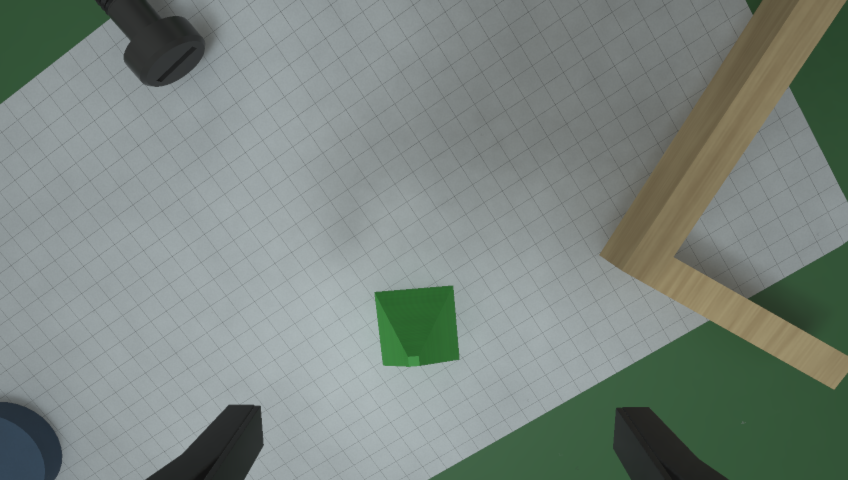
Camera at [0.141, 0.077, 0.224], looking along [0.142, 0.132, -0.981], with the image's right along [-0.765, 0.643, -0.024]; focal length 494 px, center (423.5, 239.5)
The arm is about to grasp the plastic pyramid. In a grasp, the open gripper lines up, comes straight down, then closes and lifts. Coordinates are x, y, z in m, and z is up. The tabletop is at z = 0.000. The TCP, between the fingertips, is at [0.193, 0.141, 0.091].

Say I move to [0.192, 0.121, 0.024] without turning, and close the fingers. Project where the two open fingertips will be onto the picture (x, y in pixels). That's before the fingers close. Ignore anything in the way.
[287, 303] and [532, 303]

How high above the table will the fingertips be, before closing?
0.024 m

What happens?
The fingers miss it, and close on air.
